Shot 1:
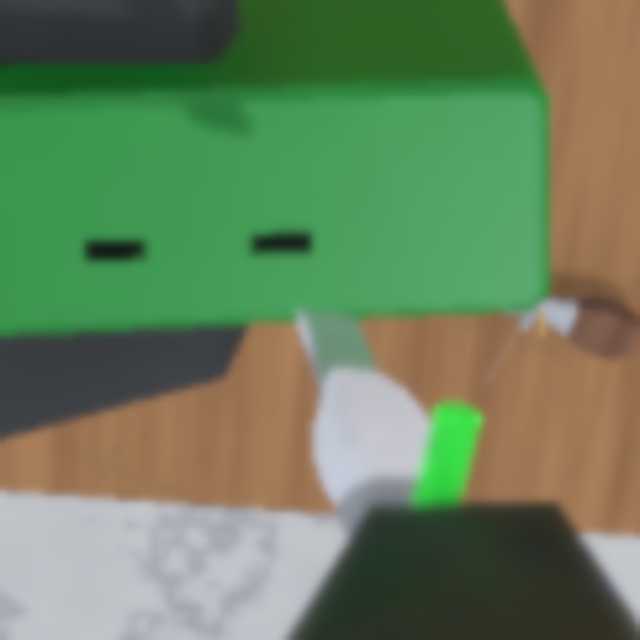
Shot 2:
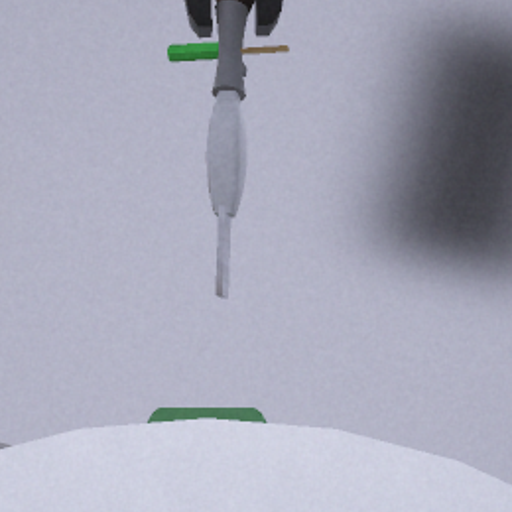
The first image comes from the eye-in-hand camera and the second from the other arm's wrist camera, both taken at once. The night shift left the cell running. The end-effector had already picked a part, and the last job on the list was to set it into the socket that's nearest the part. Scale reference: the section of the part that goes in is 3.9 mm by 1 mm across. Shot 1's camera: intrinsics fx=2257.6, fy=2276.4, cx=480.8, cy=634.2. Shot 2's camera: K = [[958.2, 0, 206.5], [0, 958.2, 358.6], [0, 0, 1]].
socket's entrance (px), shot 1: (281, 243)
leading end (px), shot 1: (327, 319)
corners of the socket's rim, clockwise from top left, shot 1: (250, 234), (311, 231), (312, 252), (252, 254)
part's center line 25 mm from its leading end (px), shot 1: (385, 478)
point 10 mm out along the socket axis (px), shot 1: (283, 287)
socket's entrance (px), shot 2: (224, 420)
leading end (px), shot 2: (222, 296)
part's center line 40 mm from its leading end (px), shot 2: (231, 26)
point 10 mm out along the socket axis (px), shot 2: (224, 350)
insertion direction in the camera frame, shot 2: [0.00, 1.00, 0.04]
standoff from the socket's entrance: 18 mm
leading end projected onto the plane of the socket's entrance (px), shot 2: (221, 418)
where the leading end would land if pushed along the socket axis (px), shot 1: (319, 238)
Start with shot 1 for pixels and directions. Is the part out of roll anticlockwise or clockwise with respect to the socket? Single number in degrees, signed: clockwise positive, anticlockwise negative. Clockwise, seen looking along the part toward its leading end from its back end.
14
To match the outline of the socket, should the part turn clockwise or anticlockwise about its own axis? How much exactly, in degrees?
anticlockwise, 14 degrees
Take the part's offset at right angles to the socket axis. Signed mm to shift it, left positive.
3 mm
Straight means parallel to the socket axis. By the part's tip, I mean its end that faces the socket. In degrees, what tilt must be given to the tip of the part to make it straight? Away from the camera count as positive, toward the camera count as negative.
+2°
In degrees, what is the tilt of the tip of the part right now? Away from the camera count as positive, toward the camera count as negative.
-2°
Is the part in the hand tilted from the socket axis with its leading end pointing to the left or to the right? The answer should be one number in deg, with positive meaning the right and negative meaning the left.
-6
